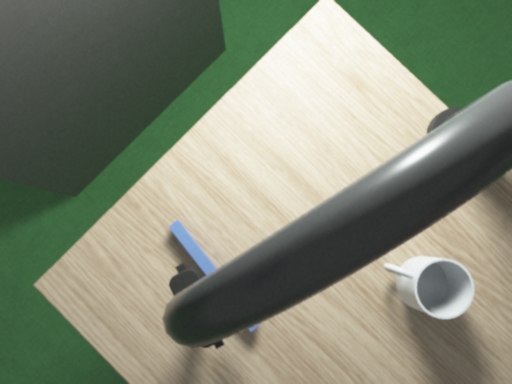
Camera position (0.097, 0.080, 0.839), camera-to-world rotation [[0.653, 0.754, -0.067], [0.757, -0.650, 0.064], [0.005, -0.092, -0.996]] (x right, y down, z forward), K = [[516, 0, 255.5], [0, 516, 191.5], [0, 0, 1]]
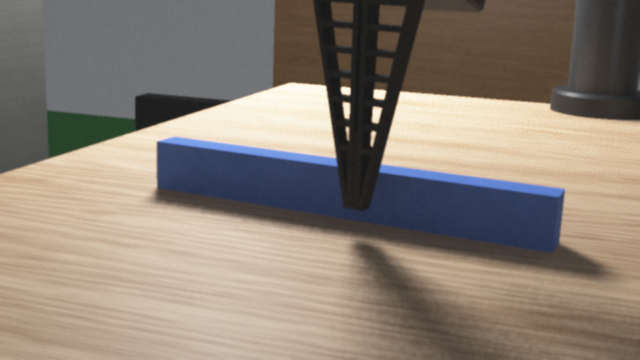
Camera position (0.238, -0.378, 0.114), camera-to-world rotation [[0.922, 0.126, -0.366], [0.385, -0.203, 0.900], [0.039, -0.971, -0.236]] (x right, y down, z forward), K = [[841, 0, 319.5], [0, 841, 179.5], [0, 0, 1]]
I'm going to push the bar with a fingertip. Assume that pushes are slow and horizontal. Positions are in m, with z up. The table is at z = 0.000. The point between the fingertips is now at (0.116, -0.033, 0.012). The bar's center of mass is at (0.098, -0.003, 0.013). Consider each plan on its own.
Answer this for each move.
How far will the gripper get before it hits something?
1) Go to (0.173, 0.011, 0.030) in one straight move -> About 0.027 m
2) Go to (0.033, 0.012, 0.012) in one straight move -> About 0.036 m
